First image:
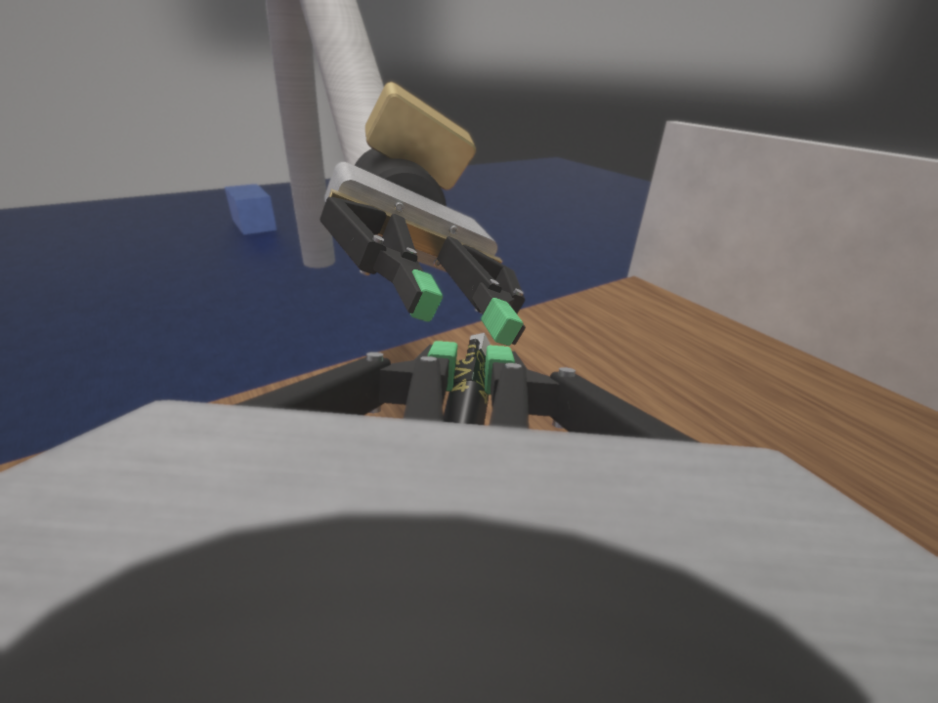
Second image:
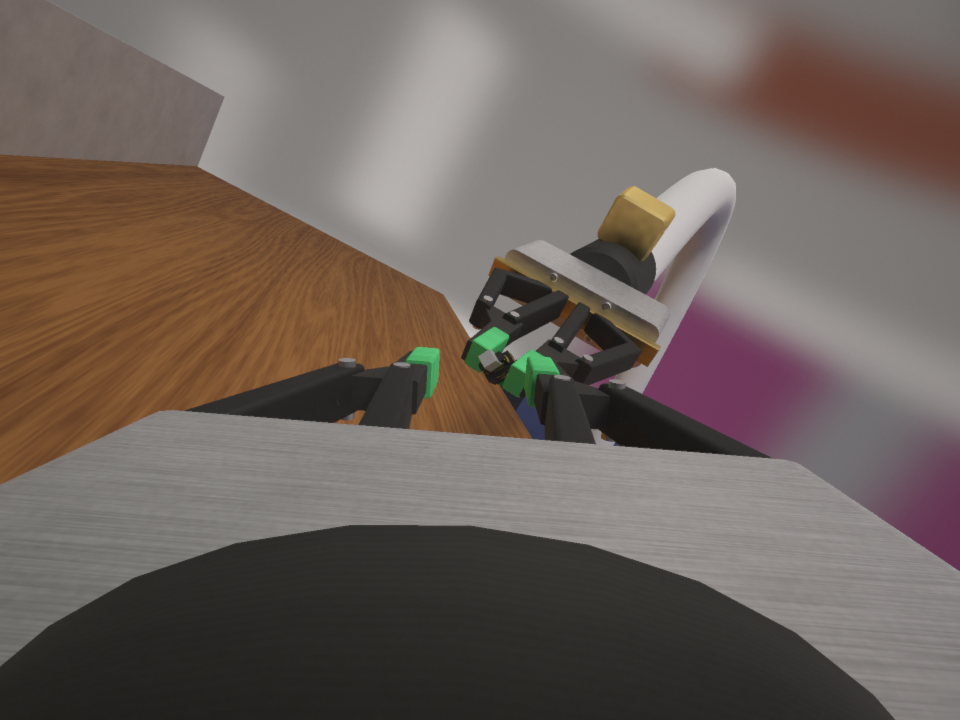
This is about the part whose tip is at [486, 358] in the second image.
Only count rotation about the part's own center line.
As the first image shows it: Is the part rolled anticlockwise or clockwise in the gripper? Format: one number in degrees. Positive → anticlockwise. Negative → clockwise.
27

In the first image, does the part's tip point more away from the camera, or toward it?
Away
